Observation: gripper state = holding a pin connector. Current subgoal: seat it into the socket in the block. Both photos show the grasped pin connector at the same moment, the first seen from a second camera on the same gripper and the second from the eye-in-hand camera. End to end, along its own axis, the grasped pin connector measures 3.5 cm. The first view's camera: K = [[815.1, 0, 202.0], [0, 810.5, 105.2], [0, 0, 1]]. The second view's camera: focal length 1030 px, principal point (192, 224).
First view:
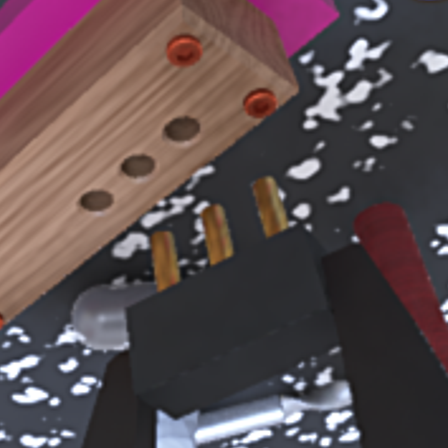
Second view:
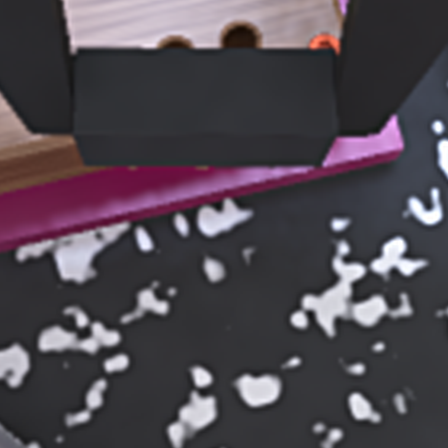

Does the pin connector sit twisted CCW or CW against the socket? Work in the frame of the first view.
It sits twisted 13.8° CW.
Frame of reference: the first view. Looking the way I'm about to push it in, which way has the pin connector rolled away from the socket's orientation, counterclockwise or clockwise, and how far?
Clockwise, 13.8°.
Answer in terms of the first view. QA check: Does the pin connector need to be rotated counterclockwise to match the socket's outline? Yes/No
Yes
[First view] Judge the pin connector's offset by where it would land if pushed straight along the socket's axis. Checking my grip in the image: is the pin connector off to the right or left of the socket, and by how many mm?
Right, 12.5 mm
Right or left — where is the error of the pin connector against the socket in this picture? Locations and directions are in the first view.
Right
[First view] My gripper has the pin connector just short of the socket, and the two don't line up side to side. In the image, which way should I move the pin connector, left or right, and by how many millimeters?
Left, 12.5 mm
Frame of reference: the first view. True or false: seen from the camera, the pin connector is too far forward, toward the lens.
False
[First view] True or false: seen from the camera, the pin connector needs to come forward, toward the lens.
True
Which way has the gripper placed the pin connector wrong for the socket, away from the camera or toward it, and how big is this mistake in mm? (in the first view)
Away from the camera, 14.7 mm.
